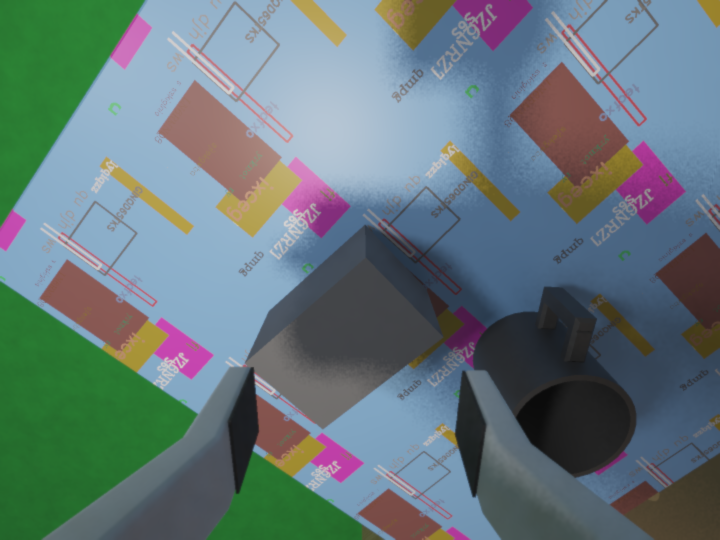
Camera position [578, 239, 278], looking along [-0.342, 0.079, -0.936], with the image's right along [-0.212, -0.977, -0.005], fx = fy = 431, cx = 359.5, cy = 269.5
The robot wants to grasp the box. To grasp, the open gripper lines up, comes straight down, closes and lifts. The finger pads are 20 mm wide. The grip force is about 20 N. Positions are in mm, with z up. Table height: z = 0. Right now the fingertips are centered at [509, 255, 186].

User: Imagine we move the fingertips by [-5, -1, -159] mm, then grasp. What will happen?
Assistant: It slips out as the fingers close.

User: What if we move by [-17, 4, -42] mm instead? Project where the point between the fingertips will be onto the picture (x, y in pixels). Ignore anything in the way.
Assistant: [357, 369]

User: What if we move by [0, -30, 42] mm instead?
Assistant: [536, 532]
